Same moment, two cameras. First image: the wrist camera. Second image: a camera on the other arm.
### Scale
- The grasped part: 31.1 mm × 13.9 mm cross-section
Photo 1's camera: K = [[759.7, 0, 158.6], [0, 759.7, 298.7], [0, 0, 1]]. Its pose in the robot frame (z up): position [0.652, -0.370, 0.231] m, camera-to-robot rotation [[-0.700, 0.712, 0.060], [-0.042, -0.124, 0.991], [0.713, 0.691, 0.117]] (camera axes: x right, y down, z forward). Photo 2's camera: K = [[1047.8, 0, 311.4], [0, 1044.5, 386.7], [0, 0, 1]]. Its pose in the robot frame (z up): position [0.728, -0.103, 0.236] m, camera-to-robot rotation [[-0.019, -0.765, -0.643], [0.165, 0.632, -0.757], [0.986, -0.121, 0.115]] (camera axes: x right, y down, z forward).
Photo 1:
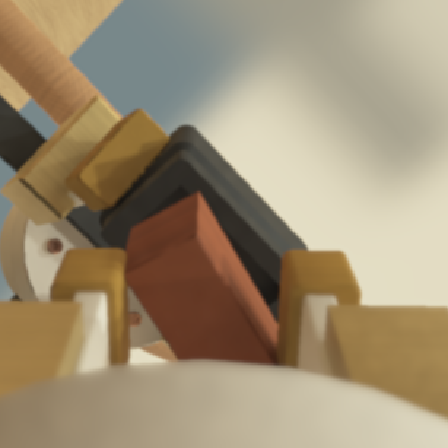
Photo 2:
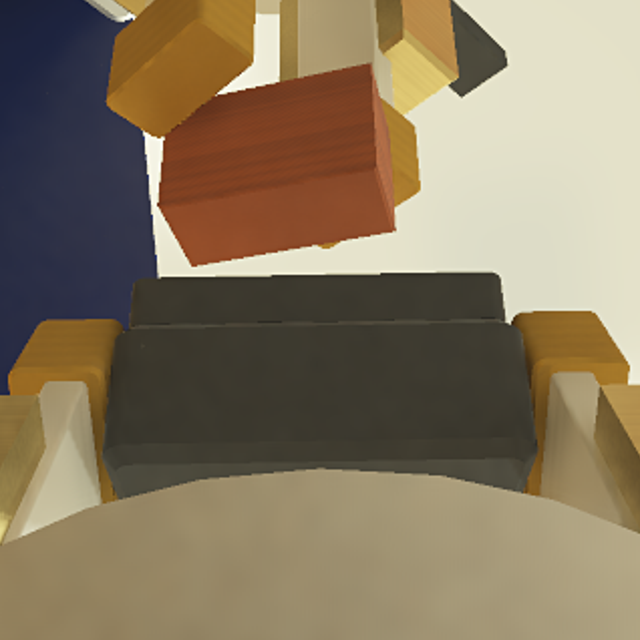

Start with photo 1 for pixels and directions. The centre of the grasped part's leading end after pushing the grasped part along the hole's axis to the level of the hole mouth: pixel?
(209, 231)
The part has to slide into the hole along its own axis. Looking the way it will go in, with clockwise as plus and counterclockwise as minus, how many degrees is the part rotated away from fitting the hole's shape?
+14°
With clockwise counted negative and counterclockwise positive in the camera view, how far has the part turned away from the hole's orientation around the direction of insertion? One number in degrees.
-14°
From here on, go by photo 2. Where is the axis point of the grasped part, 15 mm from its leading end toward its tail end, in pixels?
(279, 145)
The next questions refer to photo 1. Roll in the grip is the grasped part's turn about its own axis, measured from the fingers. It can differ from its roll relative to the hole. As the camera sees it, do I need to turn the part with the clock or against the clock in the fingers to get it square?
with
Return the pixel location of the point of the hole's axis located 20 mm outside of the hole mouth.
(204, 305)
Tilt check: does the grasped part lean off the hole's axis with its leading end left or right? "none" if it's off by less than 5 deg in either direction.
none
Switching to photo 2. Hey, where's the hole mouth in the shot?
(317, 336)
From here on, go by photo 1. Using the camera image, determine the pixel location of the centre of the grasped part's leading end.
(207, 278)
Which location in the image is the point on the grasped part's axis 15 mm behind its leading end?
(207, 314)
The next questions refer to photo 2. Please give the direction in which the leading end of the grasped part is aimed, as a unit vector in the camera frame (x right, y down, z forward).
[0.01, 0.84, -0.54]
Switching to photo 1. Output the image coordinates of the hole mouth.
(207, 263)
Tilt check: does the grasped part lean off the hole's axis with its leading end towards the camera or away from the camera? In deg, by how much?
1 deg away
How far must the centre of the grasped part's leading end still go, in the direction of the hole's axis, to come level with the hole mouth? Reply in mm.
23.5 mm
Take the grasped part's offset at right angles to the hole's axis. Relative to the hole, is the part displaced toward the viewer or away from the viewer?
Toward the viewer
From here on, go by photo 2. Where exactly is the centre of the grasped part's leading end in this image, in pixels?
(278, 221)
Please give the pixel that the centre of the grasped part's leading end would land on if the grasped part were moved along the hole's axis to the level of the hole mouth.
(277, 361)
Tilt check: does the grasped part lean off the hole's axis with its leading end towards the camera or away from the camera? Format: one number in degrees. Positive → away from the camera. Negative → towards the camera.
-1
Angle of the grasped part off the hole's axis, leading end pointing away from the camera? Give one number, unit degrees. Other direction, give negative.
-1
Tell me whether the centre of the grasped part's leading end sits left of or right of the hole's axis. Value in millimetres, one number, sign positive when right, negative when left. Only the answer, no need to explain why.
-5.1
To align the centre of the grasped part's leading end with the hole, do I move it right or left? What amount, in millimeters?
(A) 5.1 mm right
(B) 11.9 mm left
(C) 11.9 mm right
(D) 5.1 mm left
A
